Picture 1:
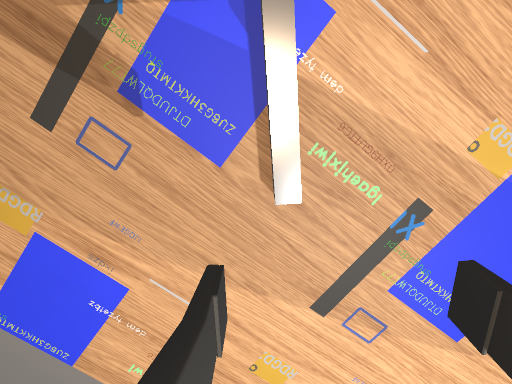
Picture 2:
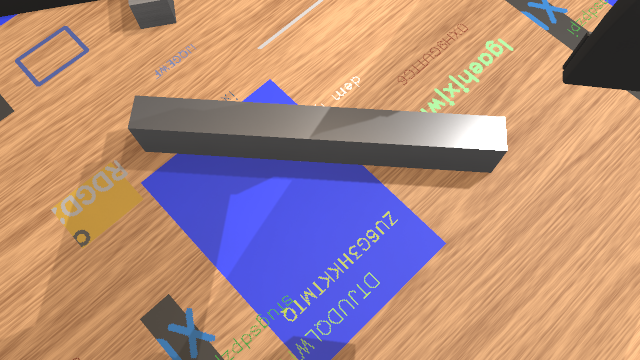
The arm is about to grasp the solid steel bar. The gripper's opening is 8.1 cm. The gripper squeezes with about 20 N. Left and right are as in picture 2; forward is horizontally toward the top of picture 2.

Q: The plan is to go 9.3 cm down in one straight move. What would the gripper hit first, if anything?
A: Nothing
